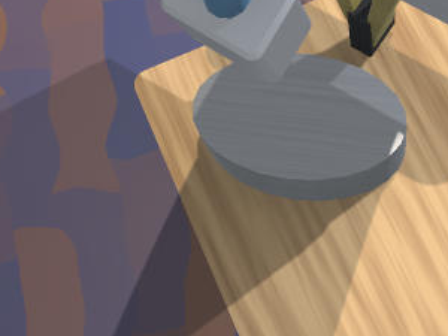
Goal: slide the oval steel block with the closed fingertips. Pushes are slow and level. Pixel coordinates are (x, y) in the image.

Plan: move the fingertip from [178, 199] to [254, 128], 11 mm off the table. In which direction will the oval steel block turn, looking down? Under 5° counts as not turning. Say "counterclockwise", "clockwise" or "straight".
clockwise
